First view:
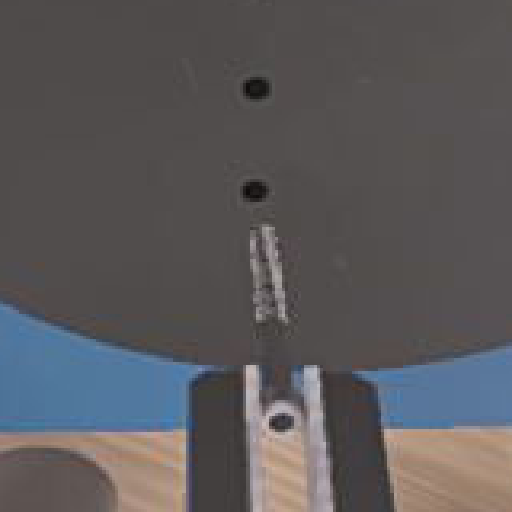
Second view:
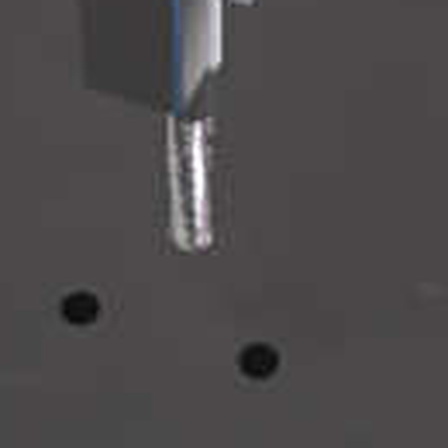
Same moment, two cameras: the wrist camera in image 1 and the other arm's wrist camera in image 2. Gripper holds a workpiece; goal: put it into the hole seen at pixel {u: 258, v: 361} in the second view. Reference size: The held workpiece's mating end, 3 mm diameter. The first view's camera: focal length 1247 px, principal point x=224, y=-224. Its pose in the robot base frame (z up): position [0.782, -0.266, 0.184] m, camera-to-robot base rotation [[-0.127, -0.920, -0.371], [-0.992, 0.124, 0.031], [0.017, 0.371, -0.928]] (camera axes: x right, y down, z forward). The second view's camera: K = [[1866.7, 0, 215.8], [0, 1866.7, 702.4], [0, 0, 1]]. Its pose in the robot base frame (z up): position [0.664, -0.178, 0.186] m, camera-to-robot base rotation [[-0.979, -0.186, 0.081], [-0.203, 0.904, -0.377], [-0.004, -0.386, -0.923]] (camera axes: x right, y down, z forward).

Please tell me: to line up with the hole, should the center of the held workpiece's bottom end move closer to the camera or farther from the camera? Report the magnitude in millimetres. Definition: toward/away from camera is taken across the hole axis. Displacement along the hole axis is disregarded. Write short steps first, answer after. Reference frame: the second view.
The second view: leading end at x=191, y=234, hole at x=258, y=361
The first view: leading end at x=262, y=234, hole at x=254, y=191
Let g be the gap along the axis, d the offset away from the second view's camera, and s the offset to the right in the second view
s ≈ -5.1 mm
In the second view it looks 8.8 mm out along the axis: 0.55 g + 0.84 d + 0.03 s = 8.8
In the first view it looks 4.6 mm out along the axis: 0.65 g - 0.2 d + 0.74 s = 4.6
Solving: g = 13.5 mm, d = 1.9 mm
Final answer: 1.9 mm closer
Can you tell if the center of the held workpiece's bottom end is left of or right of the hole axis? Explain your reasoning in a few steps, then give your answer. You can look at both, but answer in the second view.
Leading end at x=191, y=234, hole at x=258, y=361
Gap along the axis ≈ 13.4 mm
Pushed straight in, it lands at x=194, y=339
Its miss has a component of 64.4 px left
Scale that way ≈ 12.74 px/mm
Offset = 64.4 / 12.74 = 5.1 mm
Final answer: left
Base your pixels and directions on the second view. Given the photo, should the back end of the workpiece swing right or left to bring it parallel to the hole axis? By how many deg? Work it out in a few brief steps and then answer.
Leading end at x=191, y=234
10 mm back along its center line: x=190, y=139
If it were straight, that would be at x=189, y=142
The difference has a component of 1.5 px right
At about 14.88 px/mm, that's 1.5 / 14.88 = 0.1 mm
Its back end leans asin(0.1 / 10) = 1° that way, so its leading end points left
Final answer: 1° left
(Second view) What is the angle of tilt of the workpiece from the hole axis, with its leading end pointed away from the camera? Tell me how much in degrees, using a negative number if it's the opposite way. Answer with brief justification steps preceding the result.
If it were straight, the workpiece would be seen about 37° from end-on
It's seen about 38° from end-on
Its back end leans 38 - 37 = 1° farther from the camera, so its leading end points closer to the camera
Final answer: -1
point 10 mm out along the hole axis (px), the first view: x=258, y=250
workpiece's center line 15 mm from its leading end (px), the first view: x=273, y=341
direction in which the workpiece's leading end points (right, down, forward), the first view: [-0.05, -0.37, 0.93]
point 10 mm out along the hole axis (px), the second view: x=261, y=285
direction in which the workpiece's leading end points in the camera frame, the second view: [-0.01, 0.41, 0.91]
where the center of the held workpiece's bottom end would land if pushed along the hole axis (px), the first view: x=257, y=155
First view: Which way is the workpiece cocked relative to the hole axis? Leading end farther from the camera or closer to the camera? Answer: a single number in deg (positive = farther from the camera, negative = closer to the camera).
0
